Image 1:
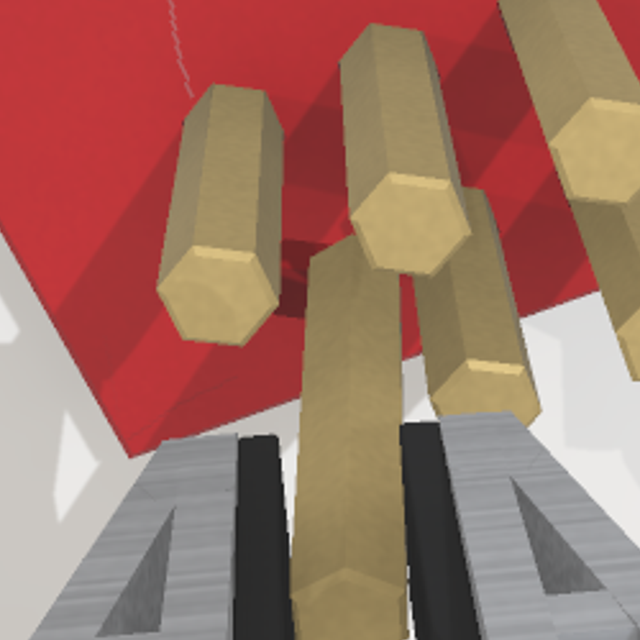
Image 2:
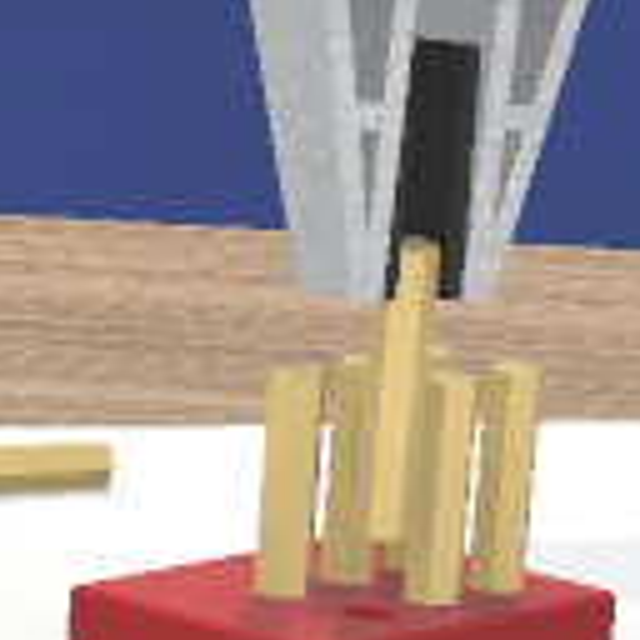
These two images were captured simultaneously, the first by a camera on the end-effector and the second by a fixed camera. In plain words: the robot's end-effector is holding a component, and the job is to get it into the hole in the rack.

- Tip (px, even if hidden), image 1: (355, 274)
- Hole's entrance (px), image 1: (303, 280)
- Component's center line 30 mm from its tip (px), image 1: (350, 564)
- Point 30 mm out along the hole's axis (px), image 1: (304, 508)
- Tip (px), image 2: (381, 535)
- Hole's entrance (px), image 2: (366, 613)
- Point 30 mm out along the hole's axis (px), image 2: (387, 354)
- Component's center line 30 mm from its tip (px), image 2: (405, 282)
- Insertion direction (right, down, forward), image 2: [-0.03, 0.96, 0.27]
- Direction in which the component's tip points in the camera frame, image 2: [-0.02, 0.93, 0.36]
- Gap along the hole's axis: 8.0 mm
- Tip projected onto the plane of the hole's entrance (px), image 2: (375, 602)
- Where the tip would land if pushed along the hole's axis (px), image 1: (352, 226)
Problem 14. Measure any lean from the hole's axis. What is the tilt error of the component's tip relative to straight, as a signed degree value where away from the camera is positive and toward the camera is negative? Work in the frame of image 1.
-5°
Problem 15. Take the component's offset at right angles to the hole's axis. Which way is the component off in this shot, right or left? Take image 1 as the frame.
It's off to the right.
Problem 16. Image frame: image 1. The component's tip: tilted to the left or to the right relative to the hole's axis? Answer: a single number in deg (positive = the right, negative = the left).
2
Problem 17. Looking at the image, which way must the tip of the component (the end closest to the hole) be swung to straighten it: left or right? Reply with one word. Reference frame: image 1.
left
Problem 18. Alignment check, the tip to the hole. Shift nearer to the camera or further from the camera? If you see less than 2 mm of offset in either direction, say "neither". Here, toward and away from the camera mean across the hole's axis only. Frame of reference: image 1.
Further
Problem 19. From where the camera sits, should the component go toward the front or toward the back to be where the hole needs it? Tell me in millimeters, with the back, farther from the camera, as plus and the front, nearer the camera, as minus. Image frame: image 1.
+4.3 mm
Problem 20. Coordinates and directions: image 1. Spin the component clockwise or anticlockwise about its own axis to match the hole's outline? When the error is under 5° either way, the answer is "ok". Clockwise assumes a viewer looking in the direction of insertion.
Anticlockwise
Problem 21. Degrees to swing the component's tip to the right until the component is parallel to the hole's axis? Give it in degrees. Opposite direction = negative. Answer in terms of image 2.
1
